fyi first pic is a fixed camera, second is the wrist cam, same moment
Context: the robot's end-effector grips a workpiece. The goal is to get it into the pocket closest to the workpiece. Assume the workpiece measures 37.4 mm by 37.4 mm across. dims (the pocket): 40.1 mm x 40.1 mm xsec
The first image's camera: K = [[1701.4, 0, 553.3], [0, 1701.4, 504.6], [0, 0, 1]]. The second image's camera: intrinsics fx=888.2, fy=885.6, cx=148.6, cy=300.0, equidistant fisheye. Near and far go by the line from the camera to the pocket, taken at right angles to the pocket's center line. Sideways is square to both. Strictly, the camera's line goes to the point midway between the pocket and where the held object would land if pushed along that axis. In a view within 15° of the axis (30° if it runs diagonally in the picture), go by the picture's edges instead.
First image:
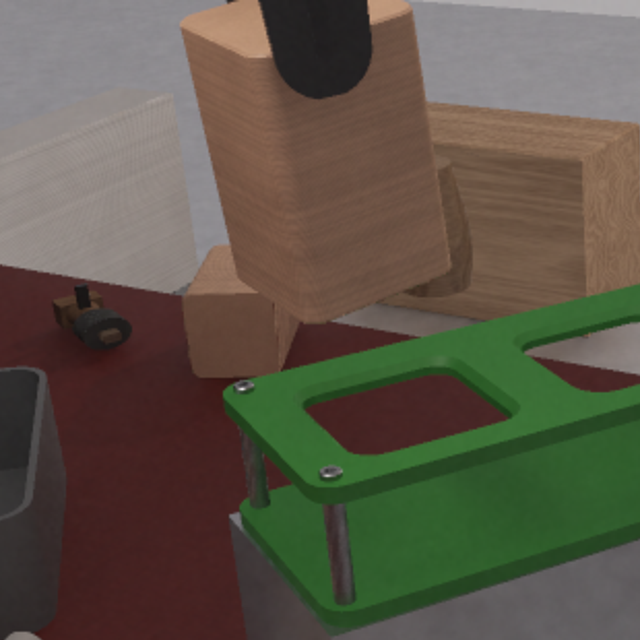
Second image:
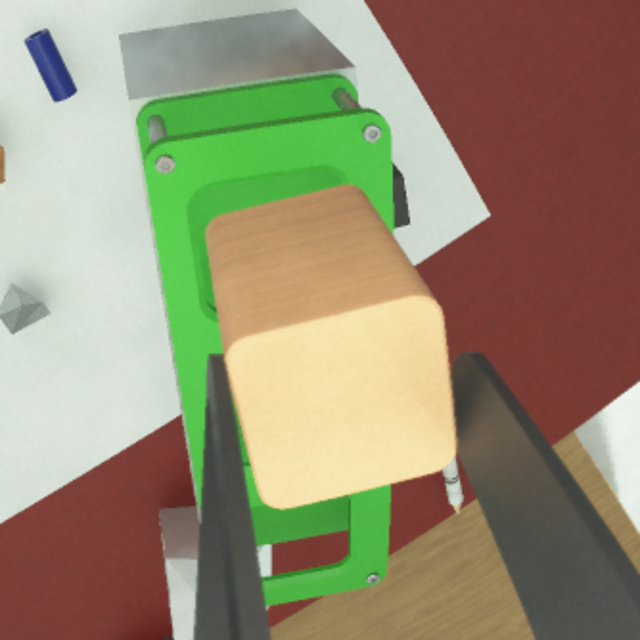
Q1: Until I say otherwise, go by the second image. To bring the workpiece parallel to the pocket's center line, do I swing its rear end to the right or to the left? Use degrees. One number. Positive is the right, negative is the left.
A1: 1
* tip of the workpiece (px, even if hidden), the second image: [298, 273]
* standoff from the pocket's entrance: 34.5 mm
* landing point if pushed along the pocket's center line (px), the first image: [358, 414]
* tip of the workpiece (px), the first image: [343, 272]
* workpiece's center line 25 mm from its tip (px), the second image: [317, 323]
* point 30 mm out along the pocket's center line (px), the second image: [297, 305]
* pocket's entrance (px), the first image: [405, 402]

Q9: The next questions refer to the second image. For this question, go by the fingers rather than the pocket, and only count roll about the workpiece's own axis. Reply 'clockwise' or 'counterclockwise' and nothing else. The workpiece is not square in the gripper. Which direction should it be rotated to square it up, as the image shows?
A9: clockwise

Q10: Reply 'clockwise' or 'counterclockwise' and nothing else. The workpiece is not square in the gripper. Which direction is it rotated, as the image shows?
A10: counterclockwise
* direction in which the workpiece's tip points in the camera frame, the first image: [0.10, 0.83, 0.55]
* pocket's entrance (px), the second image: [274, 247]

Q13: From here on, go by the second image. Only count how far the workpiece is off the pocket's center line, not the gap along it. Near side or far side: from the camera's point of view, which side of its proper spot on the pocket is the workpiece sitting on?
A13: Near side

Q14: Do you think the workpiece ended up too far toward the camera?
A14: Yes

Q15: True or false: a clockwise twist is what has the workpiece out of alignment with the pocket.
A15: False
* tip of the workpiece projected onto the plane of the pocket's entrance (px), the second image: [270, 208]
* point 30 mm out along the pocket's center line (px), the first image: [394, 281]
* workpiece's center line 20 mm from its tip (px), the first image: [327, 188]
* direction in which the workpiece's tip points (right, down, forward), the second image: [0.00, -0.44, 0.90]

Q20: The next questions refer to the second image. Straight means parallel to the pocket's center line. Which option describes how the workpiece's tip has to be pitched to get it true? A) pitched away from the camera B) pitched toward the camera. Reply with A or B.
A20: B

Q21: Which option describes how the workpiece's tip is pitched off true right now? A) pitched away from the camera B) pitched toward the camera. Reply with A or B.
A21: A

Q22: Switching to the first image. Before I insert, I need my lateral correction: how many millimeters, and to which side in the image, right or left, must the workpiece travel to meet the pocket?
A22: 10.9 mm, right

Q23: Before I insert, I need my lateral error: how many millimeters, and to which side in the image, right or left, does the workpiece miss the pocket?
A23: 10.9 mm, left
